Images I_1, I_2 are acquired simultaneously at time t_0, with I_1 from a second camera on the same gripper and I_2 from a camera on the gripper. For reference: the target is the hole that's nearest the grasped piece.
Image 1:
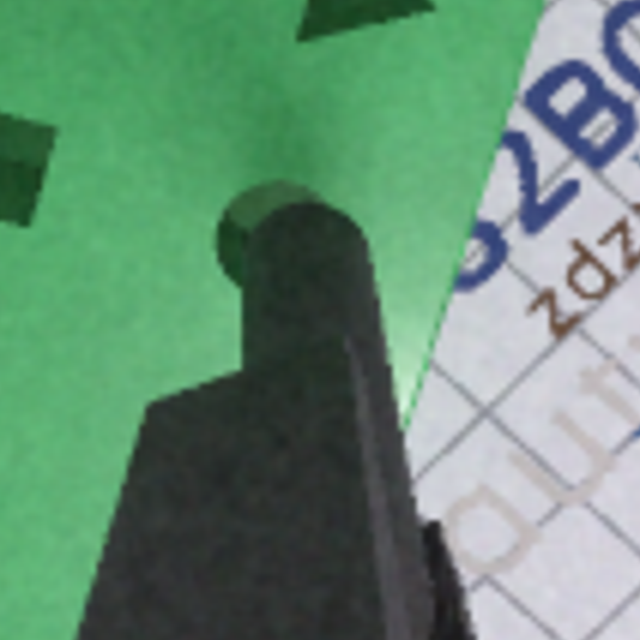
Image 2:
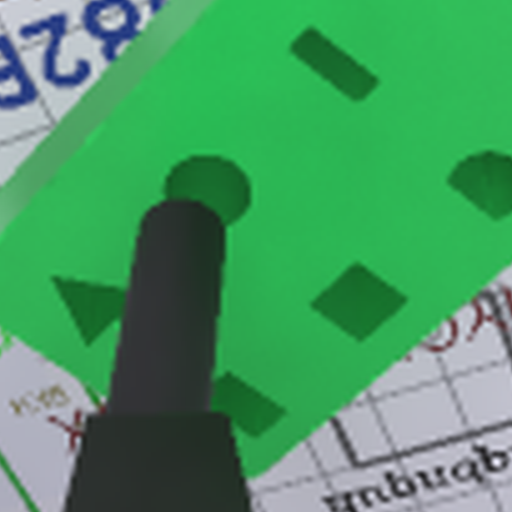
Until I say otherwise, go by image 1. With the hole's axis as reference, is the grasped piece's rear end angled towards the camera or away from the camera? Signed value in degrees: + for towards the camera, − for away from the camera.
0

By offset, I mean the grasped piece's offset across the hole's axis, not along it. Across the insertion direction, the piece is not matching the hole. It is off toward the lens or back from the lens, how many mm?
Toward the lens, 1.5 mm.

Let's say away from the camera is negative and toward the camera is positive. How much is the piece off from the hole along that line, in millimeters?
+1.5 mm

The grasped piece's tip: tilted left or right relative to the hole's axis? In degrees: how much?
0°
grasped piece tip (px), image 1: (306, 263)
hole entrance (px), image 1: (278, 241)
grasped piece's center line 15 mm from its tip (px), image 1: (311, 311)
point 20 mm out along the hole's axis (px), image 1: (281, 301)
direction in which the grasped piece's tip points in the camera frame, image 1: [-0.03, -0.19, 0.98]
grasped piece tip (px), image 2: (182, 236)
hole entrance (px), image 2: (207, 192)
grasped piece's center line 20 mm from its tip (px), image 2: (171, 310)
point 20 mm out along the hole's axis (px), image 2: (199, 260)
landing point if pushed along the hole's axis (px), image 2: (187, 194)
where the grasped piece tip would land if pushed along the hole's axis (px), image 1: (303, 227)
